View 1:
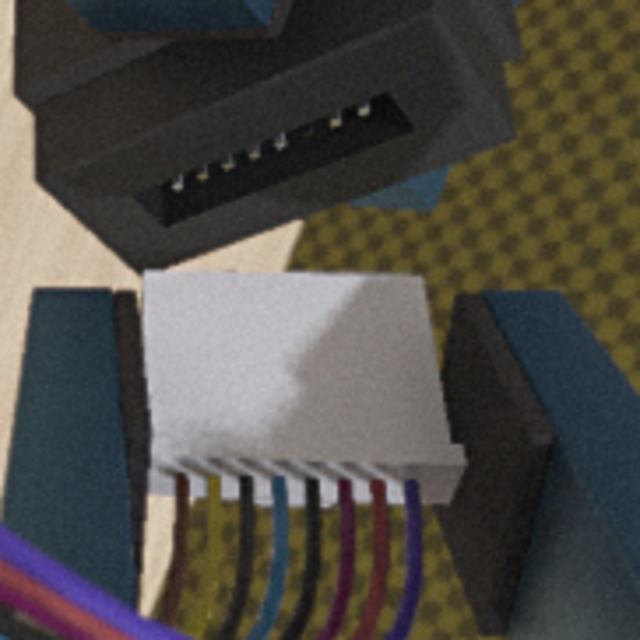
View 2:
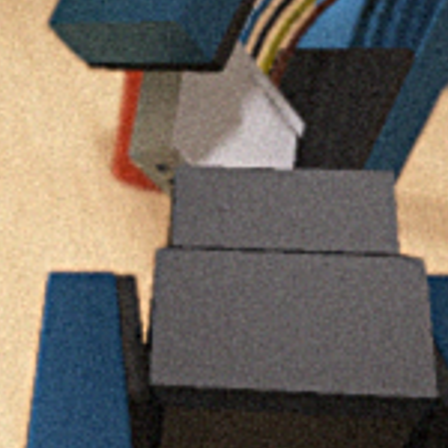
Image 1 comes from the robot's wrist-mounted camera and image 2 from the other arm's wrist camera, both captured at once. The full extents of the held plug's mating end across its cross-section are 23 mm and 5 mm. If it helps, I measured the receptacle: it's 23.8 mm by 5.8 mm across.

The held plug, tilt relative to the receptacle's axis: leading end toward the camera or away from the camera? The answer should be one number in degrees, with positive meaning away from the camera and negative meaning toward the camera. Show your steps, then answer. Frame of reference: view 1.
If it were straight, the held plug would be seen about 56° from end-on
It's seen about 49° from end-on
Its back end leans 56 - 49 = 7° toward the camera, so its leading end points away from the camera
Final answer: 7

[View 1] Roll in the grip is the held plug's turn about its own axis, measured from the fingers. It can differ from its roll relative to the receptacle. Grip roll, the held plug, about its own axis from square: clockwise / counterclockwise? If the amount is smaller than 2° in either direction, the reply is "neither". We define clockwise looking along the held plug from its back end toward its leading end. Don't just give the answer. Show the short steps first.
Across its leading end, its midline runs from [141, 287] to [415, 292]
Square in the fingers, that would run from [141, 287] to [415, 292]
So it's rolled about 0°
Final answer: neither

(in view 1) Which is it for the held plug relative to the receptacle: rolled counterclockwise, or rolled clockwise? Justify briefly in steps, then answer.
Across its leading end, its midline runs from [141, 287] to [415, 292]
Matched to the receptacle, that would run from [159, 336] to [406, 239]
So it's rolled about 35° clockwise
Final answer: clockwise

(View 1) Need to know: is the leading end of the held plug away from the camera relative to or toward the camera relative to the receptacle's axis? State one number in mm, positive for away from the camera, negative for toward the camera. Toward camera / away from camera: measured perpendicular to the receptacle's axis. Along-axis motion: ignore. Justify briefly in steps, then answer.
View 1: leading end at [277, 290], receptacle at [268, 164]
View 2: leading end at [207, 214], receptacle at [255, 283]
Let g be the gap along the axis, d the offset away from view 1's camera, and s the offset to the right in view 1
s ≈ -0.1 mm
In view 1 it looks 10.7 mm out along the axis: 0.78 g + 0.63 d = 10.7
In view 2 it looks -4.7 mm across the axis (right is positive): -0.96 d - 0.28 s = -4.7
Solving: g = 9.7 mm, d = 4.9 mm
Final answer: 4.9

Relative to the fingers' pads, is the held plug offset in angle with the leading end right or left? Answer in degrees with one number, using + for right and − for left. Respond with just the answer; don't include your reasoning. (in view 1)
1
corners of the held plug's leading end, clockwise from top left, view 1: [143, 267], [421, 273], [408, 311], [139, 306]
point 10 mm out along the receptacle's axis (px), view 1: [276, 259]
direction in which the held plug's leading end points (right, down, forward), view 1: [0.06, -0.81, 0.59]
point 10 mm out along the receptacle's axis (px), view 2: [254, 201]
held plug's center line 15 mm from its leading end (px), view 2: [224, 99]
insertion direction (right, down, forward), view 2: [-0.10, 0.89, -0.45]
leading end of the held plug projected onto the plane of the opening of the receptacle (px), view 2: [207, 293]
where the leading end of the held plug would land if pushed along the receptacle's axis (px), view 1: [269, 199]

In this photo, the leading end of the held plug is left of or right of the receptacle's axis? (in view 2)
left
